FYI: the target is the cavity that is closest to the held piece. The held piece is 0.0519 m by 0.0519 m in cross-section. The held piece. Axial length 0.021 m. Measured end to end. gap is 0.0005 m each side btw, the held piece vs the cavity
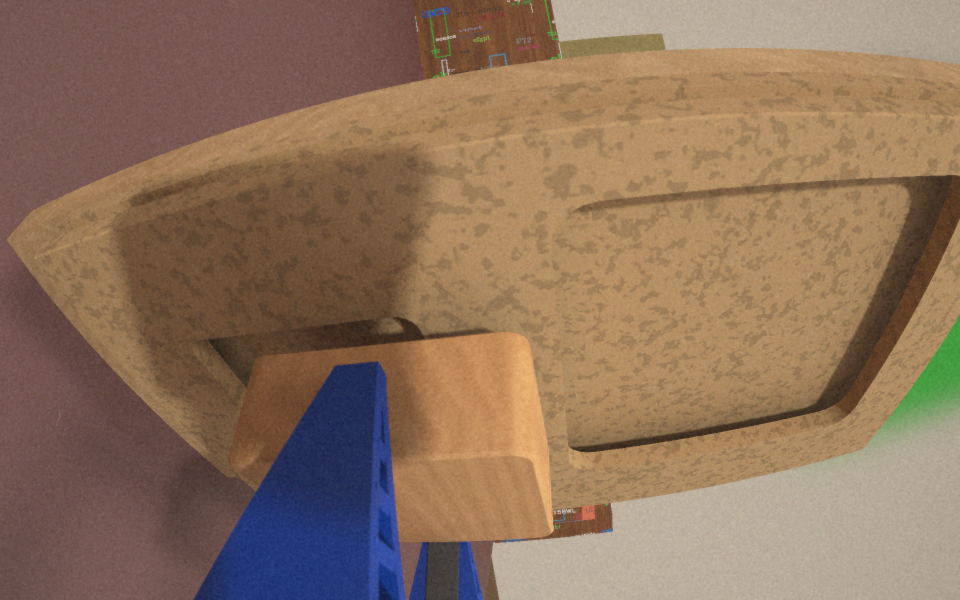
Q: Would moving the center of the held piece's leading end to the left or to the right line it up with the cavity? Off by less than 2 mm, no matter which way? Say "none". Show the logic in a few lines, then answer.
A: Leading end at [416, 414], cavity at [336, 405]
Gap along the axis ≈ 5.2 mm
Pushed straight in, it lands at [418, 393]
Its miss has a component of 79.6 px to the right
Scale that way ≈ 4.48 px/mm
Offset = 79.6 / 4.48 = 17.8 mm
So: left
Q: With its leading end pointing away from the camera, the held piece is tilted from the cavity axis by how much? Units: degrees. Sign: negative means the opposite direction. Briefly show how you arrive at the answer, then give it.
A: Leading end at [416, 414]
20 mm back along its center line: [409, 505]
If it were straight, that would be at [409, 502]
The difference has a component of 2.9 px further from the camera
At about 1.93 px/mm, that's 2.9 / 1.93 = 1.5 mm
Its tail end leans asin(1.5 / 20) = 4° that way, so its leading end points nearer to the camera
So: -4
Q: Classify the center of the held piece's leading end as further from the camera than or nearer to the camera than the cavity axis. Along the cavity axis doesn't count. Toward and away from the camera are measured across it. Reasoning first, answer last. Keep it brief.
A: Leading end at [416, 414], cavity at [336, 405]
Gap along the axis ≈ 5.2 mm
Pushed straight in, it lands at [418, 393]
Its miss has a component of 25.2 px nearer to the camera
Scale that way ≈ 2.41 px/mm
Offset = 25.2 / 2.41 = 10.5 mm
So: nearer
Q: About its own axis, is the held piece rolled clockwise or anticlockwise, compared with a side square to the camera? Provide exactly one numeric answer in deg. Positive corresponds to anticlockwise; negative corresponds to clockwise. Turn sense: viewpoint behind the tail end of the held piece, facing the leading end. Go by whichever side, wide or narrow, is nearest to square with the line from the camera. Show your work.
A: Across its leading end, its midline runs from [310, 419] to [537, 403]
Square to the camera, that would run from [298, 401] to [534, 422]
So it's rolled about 19° anticlockwise
So: 19
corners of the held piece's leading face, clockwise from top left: [251, 356], [523, 328], [546, 452], [353, 462]
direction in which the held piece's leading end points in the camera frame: [0.00, -0.76, 0.65]
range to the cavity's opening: 11.7 cm
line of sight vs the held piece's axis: 63 degrees
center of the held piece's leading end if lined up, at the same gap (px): [332, 424]
